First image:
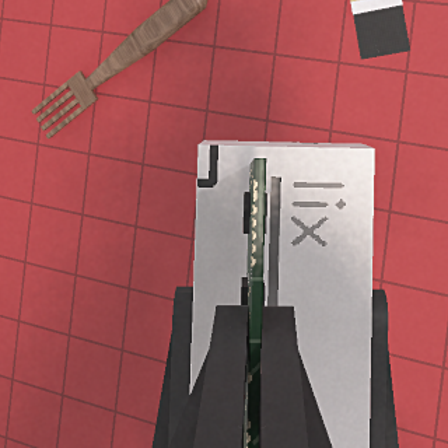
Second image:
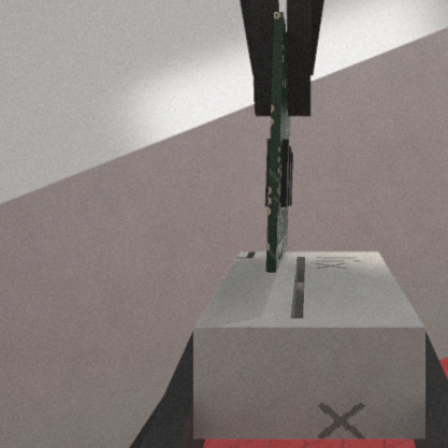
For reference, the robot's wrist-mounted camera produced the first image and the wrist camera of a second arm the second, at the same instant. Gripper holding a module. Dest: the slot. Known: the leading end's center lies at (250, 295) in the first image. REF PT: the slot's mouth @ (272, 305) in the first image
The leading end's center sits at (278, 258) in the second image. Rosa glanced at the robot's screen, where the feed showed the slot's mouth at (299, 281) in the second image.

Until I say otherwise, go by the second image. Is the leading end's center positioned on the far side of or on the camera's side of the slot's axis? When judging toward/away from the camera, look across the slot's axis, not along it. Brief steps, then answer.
The second image: leading end at (278, 258), slot at (299, 281)
The first image: leading end at (250, 295), slot at (272, 305)
Let g be the gap along the axis, d the offset away from the second image's camera, and s the offset to the right in the second image
s ≈ -4.0 mm
In the second image it looks 4.3 mm out along the axis: 0.97 g + 0.23 d = 4.3
In the first image it looks -1.9 mm out along the axis: 0.25 g - 0.97 d + 0.05 s = -1.9
Solving: g = 3.8 mm, d = 2.7 mm
Answer: Far side

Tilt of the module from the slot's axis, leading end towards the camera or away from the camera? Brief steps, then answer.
If it were straight, the module would be seen about 79° from end-on
It's seen about 84° from end-on
Its rear end leans 84 - 79 = 5° away from the camera, so its leading end points towards the camera
Answer: Towards

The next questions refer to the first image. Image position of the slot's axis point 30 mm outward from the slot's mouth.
(275, 359)

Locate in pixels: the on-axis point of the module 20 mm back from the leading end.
(252, 314)

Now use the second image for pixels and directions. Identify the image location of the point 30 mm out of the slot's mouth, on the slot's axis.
(299, 122)

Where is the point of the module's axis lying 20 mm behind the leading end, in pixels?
(281, 155)

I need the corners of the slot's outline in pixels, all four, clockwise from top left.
(297, 256), (305, 256), (303, 318), (290, 318)

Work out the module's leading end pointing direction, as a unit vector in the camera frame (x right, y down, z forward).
[-0.03, 0.99, -0.10]

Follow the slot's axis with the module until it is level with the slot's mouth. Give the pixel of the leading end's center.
(278, 277)

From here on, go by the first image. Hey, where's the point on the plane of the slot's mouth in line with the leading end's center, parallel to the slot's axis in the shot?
(250, 290)

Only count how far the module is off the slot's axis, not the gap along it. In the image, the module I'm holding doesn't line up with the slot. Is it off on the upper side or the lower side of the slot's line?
upper

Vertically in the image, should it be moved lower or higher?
Lower
